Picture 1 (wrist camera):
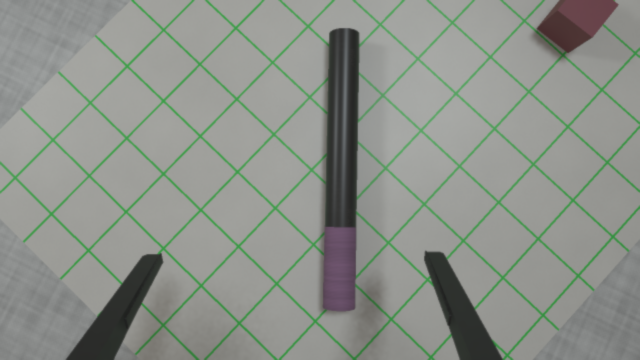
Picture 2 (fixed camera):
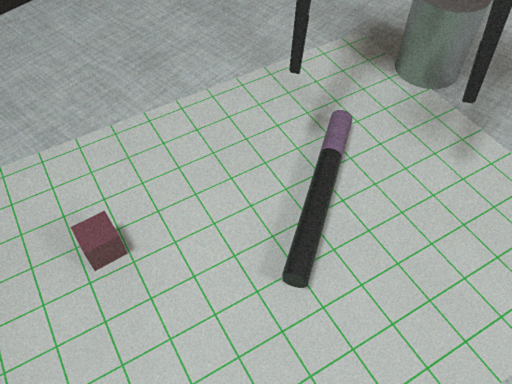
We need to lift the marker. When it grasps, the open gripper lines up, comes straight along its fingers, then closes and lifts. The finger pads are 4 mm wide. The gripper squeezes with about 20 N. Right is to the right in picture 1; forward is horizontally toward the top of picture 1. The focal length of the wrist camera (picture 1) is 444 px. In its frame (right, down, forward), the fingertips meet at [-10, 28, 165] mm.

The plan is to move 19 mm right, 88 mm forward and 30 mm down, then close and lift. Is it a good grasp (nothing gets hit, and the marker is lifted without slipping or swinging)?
No
